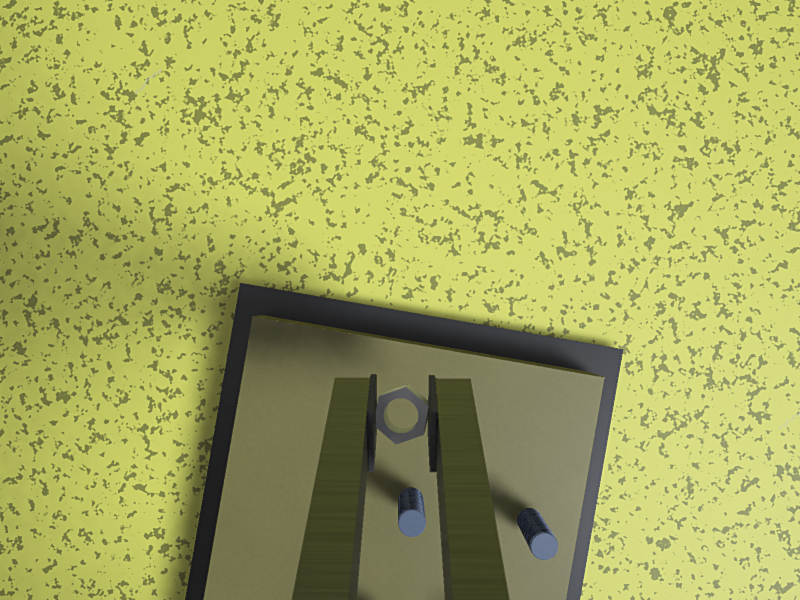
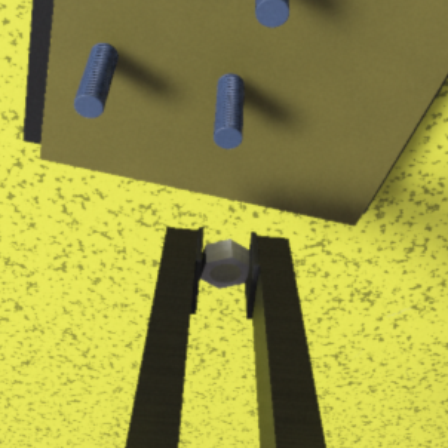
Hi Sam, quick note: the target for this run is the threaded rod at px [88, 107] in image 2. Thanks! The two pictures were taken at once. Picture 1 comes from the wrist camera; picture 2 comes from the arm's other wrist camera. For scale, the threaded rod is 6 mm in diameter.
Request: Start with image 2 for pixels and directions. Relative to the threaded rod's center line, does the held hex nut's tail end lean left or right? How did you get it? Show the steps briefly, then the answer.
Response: Leading end at (224, 254)
10 mm back along its center line: (227, 292)
If it were straight, that would be at (221, 292)
The difference has a component of 5.2 px right
At about 4.89 px/mm, that's 5.2 / 4.89 = 1.1 mm
Its tail end leans asin(1.1 / 10) = 6° that way, so its leading end points left
=> Right

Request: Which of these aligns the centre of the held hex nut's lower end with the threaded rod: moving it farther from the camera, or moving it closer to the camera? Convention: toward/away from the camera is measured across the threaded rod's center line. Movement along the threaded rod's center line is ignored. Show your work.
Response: Image 2: leading end at (224, 254), threaded rod at (88, 107)
Image 1: leading end at (403, 411), threaded rod at (544, 546)
Let g be the gap along the axis, d the offset away from image 2's camera, and s the offset to the right in image 2
s ≈ 31.8 mm
In image 2 it looks 21.4 mm out along the axis: 0.65 g + 0.75 d - 0.14 s = 21.4
In image 1 it looks -33.9 mm out along the axis: 0.36 g - 0.76 d - 0.54 s = -33.9
Solving: g = 9.3 mm, d = 26.4 mm
=> Closer

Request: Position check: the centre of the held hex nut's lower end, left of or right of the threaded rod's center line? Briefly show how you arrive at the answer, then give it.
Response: Leading end at (224, 254), threaded rod at (88, 107)
Gap along the axis ≈ 9.4 mm
Pushed straight on, it lands at (225, 221)
Its miss has a component of 152.8 px right
Scale that way ≈ 4.8 px/mm
Offset = 152.8 / 4.8 = 31.8 mm
=> Right

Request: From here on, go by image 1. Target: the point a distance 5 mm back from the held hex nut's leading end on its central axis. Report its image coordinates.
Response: (400, 415)

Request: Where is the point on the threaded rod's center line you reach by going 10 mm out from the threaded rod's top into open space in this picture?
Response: (554, 563)

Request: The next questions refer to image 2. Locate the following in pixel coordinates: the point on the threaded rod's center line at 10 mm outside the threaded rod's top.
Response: (77, 141)

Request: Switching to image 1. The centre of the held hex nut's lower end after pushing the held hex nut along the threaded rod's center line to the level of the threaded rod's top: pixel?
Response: (403, 404)

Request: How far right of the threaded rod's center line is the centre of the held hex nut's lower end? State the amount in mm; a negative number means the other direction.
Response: -29.2

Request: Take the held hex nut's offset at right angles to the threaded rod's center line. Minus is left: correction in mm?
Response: 29.2 mm
